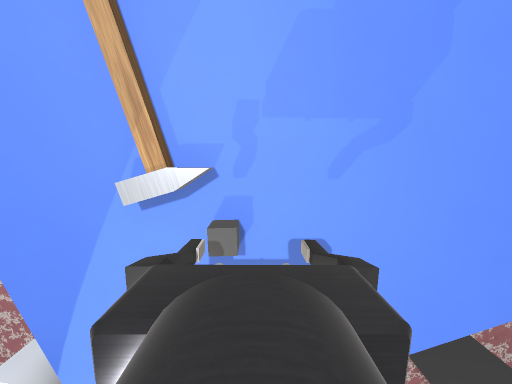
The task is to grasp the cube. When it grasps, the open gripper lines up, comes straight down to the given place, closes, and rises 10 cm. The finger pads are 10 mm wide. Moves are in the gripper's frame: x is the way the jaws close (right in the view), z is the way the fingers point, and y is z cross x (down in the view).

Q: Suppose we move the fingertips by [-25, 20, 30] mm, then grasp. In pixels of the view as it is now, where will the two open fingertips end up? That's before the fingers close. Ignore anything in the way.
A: [186, 253] and [266, 253]

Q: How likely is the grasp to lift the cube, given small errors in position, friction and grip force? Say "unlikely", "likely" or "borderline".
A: likely

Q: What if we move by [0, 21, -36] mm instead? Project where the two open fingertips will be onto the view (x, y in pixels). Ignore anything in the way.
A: [191, 302] and [313, 302]

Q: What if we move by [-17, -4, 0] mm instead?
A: [183, 240] and [279, 240]

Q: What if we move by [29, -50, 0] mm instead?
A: [242, 181] and [342, 182]

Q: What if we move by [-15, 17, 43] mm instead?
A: [200, 245] and [275, 245]

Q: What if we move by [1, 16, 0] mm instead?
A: [207, 265] and [301, 265]

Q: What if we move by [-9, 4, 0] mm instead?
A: [193, 250] and [289, 250]

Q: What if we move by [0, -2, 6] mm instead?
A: [206, 240] and [299, 240]
